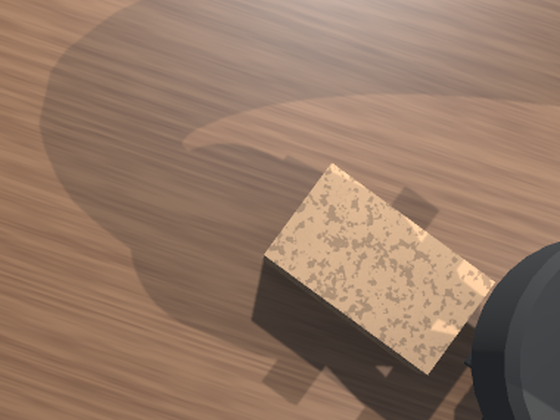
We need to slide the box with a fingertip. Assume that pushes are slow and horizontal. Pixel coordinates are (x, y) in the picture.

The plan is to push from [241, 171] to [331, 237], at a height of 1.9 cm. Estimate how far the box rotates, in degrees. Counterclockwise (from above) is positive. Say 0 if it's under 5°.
0

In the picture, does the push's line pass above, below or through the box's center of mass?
Through it

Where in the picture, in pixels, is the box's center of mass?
[375, 271]

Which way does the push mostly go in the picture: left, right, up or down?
right
